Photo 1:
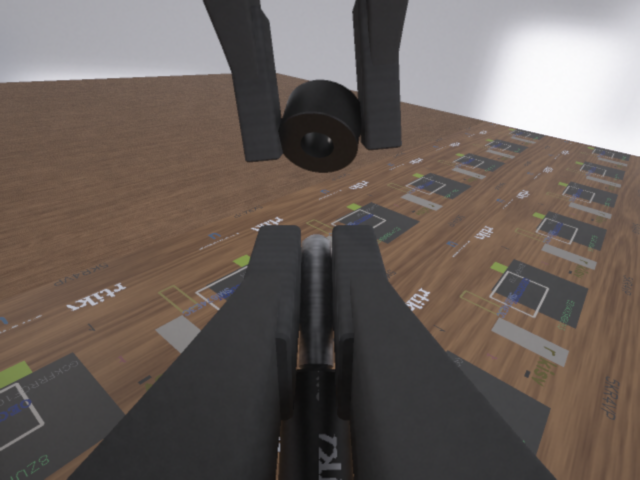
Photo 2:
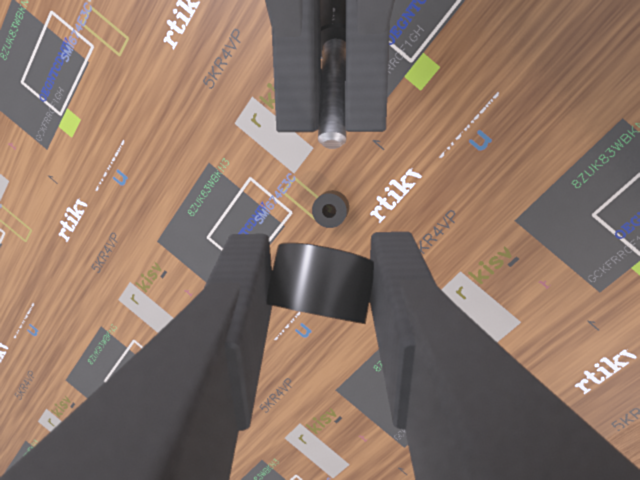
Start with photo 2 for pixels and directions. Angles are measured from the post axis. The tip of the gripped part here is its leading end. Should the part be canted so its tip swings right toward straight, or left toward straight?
Left
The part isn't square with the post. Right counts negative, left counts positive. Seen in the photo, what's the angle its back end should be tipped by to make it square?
-8°
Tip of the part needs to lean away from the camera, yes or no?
Yes
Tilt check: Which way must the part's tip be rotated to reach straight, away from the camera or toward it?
The tip must be rotated 6° away from the camera.
